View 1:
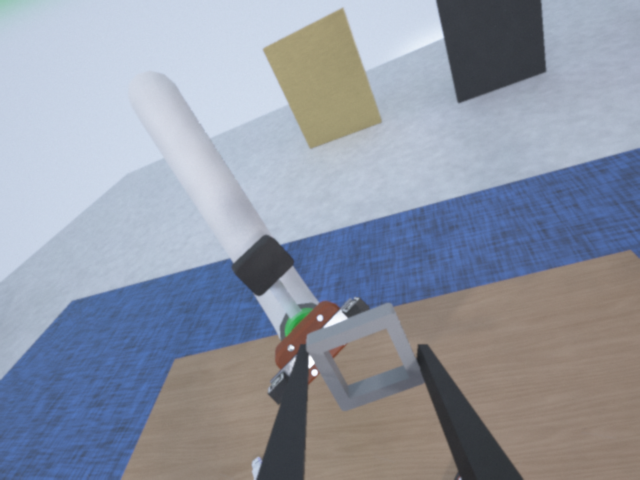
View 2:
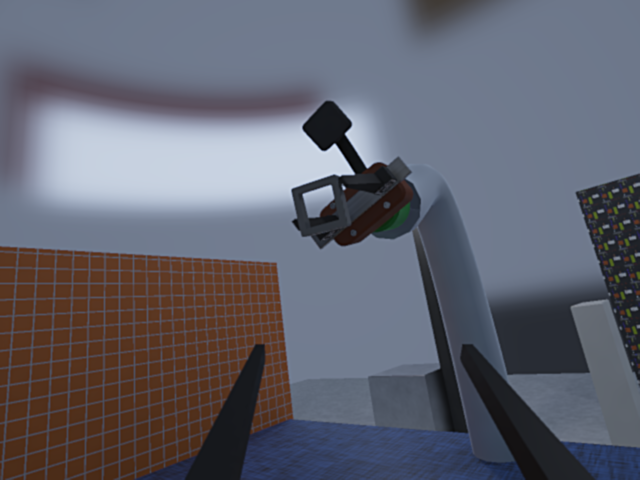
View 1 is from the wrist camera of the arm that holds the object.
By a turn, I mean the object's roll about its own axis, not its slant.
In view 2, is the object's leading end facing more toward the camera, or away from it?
Toward
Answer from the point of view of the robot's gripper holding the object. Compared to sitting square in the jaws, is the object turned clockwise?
No
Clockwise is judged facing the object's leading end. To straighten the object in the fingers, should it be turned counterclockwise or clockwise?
Counterclockwise
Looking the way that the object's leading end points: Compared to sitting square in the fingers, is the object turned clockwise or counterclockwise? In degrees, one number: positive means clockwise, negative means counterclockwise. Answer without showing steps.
-25
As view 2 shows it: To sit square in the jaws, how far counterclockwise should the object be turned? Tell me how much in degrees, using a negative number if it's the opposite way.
25
